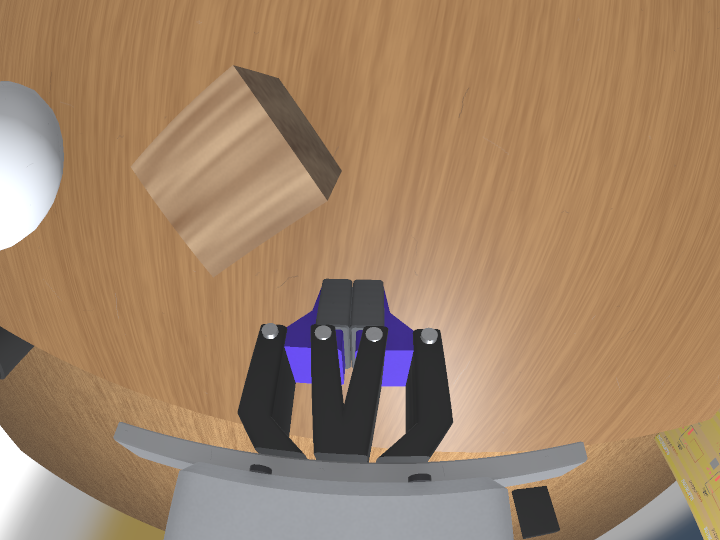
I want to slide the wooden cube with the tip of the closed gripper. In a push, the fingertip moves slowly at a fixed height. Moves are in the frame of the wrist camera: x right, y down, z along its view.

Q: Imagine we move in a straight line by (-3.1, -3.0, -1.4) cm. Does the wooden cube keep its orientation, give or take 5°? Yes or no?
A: No

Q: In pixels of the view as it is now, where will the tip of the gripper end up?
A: (253, 212)

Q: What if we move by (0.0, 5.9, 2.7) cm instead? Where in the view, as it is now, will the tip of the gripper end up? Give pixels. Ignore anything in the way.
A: (355, 423)

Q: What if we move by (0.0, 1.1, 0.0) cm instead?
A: (353, 333)

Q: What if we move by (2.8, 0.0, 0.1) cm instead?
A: (432, 302)

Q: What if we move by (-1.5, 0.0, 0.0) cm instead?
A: (309, 302)
